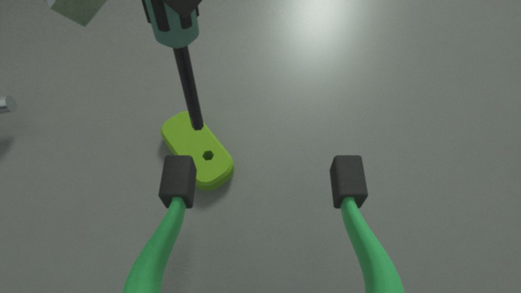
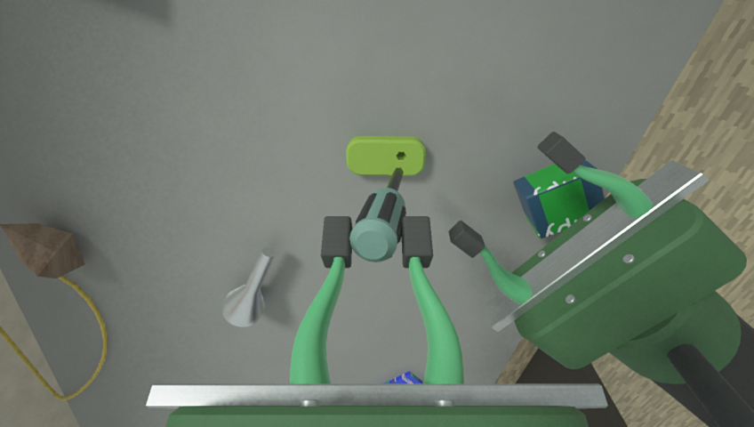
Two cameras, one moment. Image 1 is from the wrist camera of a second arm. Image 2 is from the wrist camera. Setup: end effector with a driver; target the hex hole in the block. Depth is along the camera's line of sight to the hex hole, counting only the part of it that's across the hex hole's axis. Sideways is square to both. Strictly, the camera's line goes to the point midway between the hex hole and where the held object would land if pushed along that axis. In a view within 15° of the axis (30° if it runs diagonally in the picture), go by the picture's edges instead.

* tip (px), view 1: (198, 126)
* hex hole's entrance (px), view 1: (208, 155)
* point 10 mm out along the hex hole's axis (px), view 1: (205, 147)
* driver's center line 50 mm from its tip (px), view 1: (180, 48)
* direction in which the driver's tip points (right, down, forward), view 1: [0.00, 0.60, 0.80]
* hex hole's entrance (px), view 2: (401, 156)
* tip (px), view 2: (398, 171)
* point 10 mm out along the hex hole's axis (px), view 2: (401, 161)
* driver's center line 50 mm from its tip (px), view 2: (388, 200)
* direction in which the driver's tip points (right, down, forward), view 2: [0.16, -0.39, 0.91]
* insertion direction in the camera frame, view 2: [0.04, -0.50, 0.86]
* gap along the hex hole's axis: 29.3 mm
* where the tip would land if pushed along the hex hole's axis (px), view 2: (398, 155)
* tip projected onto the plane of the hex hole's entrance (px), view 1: (207, 152)
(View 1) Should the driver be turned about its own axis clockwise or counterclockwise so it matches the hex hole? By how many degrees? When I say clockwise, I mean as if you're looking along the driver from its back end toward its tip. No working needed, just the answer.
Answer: 0°
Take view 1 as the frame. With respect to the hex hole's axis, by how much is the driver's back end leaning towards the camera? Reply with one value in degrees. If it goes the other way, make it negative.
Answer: -9
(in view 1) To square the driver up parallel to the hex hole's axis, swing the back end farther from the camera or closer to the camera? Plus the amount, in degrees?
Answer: closer, 9°
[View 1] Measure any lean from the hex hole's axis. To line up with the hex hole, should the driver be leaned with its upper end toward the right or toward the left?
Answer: Its upper end should be leaned toward the left.
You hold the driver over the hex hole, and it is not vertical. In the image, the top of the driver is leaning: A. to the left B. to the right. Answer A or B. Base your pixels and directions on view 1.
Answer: B
